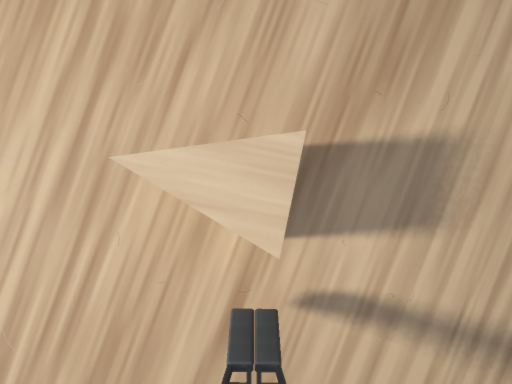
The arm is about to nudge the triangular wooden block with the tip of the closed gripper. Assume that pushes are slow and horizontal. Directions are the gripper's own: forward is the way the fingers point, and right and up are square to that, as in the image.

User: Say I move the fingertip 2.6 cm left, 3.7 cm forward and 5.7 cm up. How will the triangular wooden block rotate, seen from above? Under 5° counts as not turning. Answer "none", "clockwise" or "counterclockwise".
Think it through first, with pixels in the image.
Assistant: The push goes from (254, 313) to (191, 147).
In the image, it goes mostly up.
The center of mass is at (235, 183).
The push's line passes left of the center of mass.
Pushing up, left of the center of mass, turns it clockwise.
Answer: clockwise
